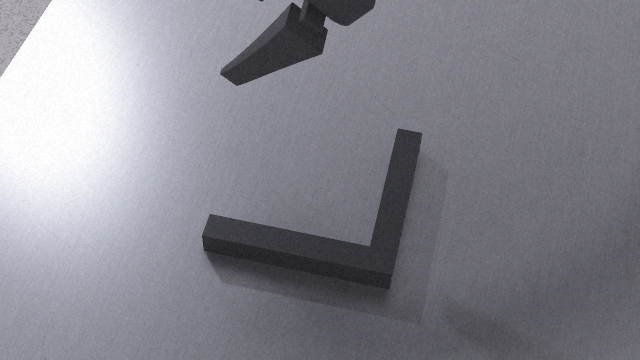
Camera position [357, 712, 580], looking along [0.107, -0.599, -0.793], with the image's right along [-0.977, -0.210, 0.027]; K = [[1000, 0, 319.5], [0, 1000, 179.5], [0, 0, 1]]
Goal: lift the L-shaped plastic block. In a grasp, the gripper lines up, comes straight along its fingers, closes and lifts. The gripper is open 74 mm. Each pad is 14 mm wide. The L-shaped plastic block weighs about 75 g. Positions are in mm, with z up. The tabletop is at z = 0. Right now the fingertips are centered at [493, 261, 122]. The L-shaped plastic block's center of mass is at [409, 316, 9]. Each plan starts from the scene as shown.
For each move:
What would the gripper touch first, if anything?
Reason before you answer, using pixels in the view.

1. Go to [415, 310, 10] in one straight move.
Path of the gripper's tip: [241, 34] to [337, 216]
Height above the table: 122 mm to 10 mm
After 130 mm, a finger hits the L-shaped plastic block at [325, 246].
Answer: The L-shaped plastic block

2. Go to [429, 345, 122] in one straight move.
Path of the gripper's tip: [241, 34] to [310, 149]
Height above the table: 122 mm to 122 mm
Nothing is in the way.
Answer: Nothing

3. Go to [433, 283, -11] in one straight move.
Path of the gripper's tip: [241, 34] to [320, 200]
Height above the table: 122 mm to -11 mm
After 133 mm, a finger hits the table at [326, 149].
Answer: The table

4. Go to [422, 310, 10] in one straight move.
Path of the gripper's tip: [241, 34] to [327, 214]
Height above the table: 122 mm to 10 mm
After 126 mm, a finger hits the L-shaped plastic block at [315, 244].
Answer: The L-shaped plastic block
